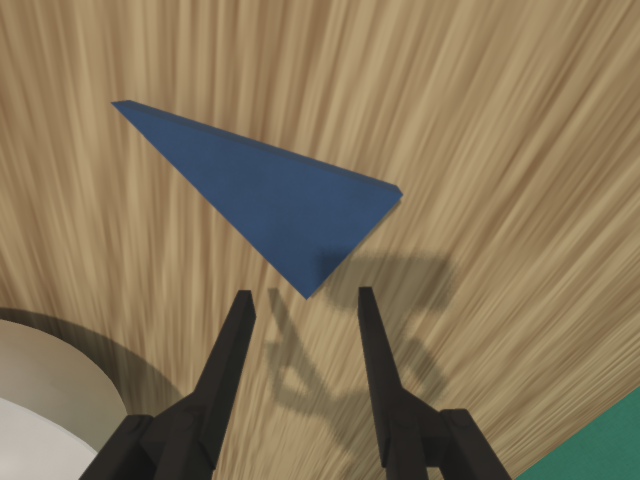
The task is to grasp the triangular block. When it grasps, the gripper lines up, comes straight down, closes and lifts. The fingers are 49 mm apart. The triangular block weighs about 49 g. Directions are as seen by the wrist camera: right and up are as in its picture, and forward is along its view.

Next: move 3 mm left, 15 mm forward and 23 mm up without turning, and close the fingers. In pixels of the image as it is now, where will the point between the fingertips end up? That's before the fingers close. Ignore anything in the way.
(301, 253)

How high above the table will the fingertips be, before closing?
6 mm

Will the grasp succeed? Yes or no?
No
